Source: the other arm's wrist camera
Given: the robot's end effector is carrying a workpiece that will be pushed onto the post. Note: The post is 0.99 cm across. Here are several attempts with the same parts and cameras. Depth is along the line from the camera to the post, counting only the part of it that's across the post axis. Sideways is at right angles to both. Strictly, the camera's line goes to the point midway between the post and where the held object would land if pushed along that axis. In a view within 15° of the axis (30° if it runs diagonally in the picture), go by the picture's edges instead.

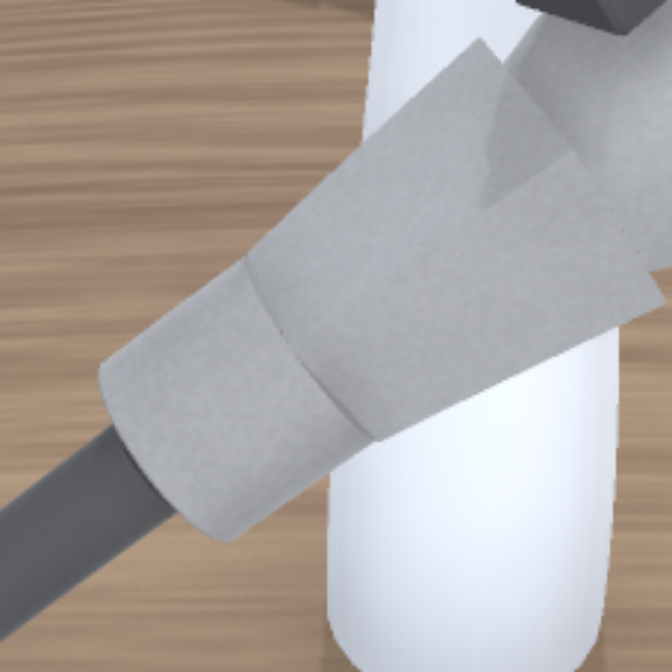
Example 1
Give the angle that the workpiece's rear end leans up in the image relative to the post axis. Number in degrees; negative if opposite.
0

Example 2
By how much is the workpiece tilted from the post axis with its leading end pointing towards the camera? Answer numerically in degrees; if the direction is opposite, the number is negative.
0

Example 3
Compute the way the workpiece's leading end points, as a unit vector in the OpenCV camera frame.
[-0.81, 0.53, 0.25]

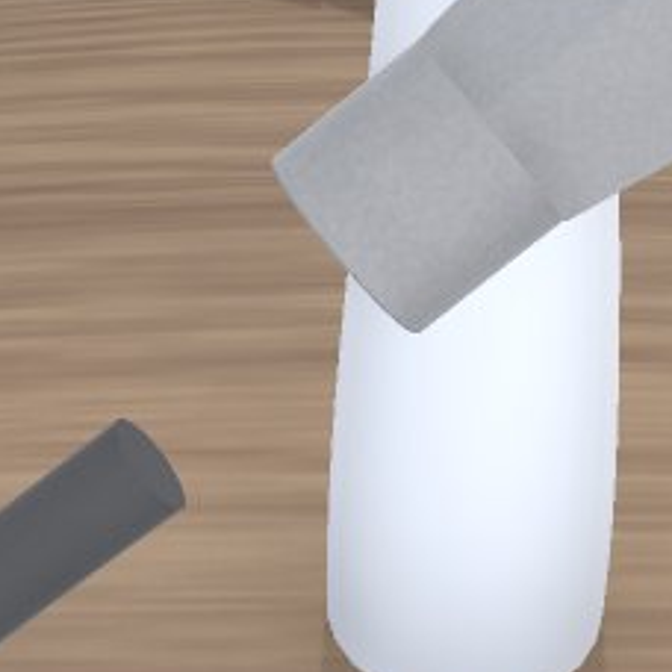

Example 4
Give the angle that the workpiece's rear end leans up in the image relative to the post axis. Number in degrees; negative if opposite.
4

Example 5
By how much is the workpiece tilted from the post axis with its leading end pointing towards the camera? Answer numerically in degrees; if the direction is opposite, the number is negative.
-1

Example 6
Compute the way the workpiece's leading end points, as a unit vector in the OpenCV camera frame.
[-0.77, 0.57, 0.28]

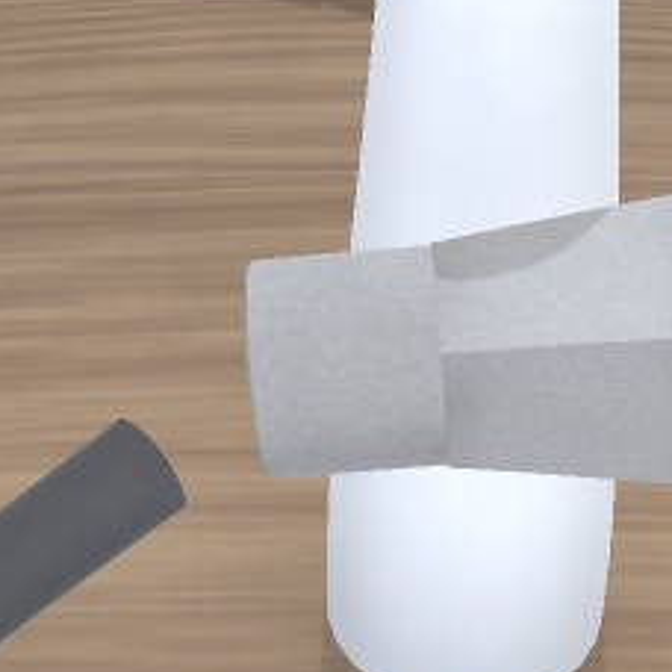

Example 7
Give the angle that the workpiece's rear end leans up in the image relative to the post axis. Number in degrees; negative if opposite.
-30

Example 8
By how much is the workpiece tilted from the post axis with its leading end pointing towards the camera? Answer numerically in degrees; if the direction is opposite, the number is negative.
4

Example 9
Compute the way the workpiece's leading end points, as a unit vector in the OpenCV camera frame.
[-1.00, 0.07, 0.05]

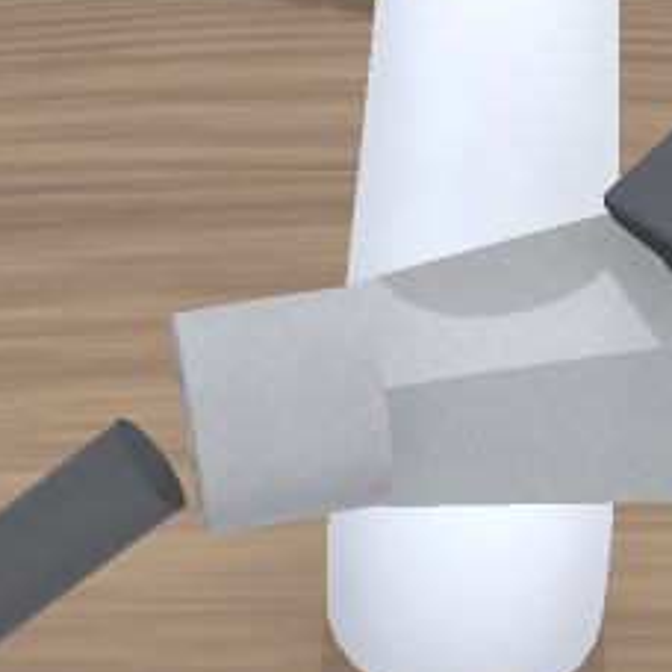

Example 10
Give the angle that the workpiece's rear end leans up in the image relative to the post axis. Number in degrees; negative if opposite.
-26

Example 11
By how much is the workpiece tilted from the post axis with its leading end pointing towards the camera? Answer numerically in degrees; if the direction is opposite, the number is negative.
16

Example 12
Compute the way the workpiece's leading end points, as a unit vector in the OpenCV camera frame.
[-0.98, 0.18, -0.12]

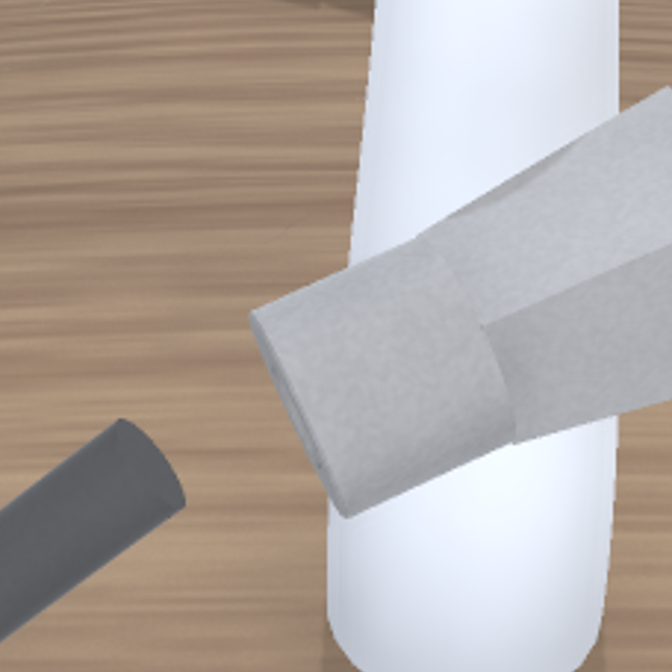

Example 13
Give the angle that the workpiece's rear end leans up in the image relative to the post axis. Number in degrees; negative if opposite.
-10

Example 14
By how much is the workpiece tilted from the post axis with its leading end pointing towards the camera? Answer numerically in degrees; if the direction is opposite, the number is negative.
14

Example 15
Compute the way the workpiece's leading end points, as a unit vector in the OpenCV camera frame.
[-0.90, 0.43, -0.02]

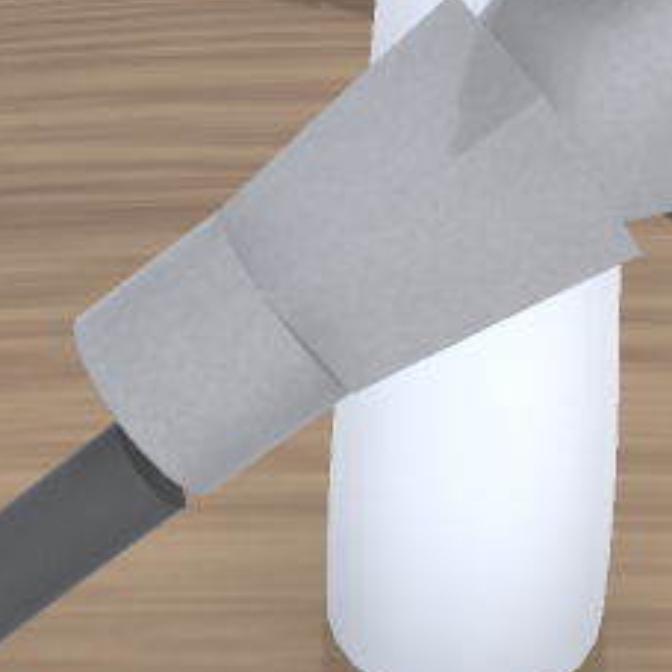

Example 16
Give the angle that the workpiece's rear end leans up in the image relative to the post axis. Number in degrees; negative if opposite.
0

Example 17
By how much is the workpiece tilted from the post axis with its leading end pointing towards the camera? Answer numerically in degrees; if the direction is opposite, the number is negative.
0

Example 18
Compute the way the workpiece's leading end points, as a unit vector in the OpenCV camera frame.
[-0.81, 0.53, 0.25]

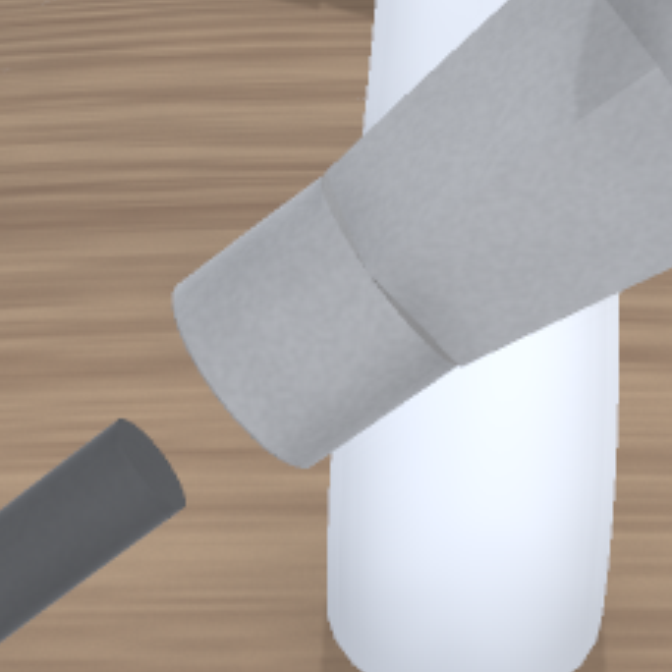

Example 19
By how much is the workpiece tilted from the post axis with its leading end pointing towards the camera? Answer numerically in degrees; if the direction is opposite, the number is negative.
-6

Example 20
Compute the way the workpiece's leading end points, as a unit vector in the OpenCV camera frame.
[-0.80, 0.49, 0.35]

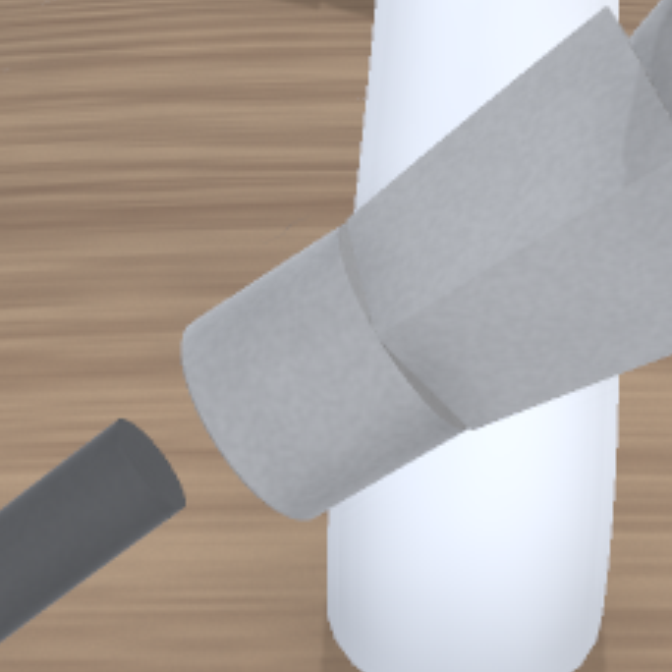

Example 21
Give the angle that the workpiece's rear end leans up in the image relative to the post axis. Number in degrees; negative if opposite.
-3

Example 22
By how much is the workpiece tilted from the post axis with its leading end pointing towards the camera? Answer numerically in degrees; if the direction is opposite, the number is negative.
-9

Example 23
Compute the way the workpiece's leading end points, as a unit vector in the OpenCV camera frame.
[-0.82, 0.42, 0.39]
